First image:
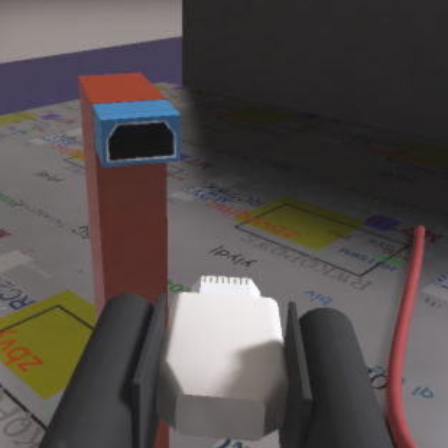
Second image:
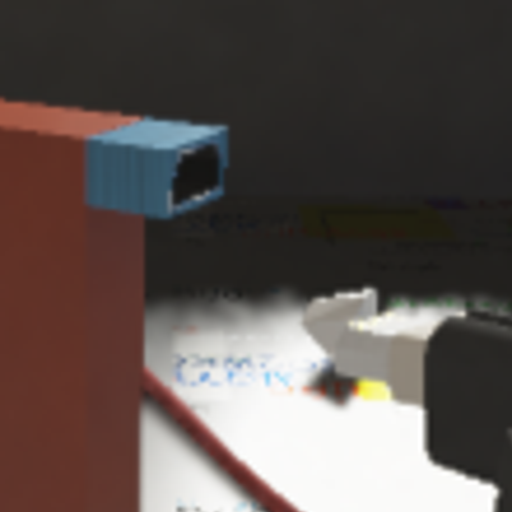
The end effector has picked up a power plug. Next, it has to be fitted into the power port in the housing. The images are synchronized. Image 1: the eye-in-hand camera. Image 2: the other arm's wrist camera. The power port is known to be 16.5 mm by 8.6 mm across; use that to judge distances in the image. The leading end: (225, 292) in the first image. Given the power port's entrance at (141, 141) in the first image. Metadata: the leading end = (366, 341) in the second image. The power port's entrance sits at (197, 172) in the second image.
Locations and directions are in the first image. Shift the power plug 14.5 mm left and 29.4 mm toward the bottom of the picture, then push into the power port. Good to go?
Not yet. That move goes the wrong way. Swing the power plug's tail end 19° right and 6° toward the bottom of the picture, pivoting on its leading end. Turn it 2° counterclockwise, as seen from its tail end. Move the power plug 14.5 mm left and 29.4 mm toward the top of the picture. Then guide it straight in.
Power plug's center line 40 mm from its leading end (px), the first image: (221, 386)
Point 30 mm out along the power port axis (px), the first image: (168, 183)
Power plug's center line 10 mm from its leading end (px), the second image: (411, 351)
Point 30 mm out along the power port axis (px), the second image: (362, 196)
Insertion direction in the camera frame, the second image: [-0.80, -0.19, 0.57]
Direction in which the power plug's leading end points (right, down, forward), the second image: [-0.56, -0.16, 0.81]
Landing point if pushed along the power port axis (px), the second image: (230, 313)
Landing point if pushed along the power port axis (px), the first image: (195, 243)

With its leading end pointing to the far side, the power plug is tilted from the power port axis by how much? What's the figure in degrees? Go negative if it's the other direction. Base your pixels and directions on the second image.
20
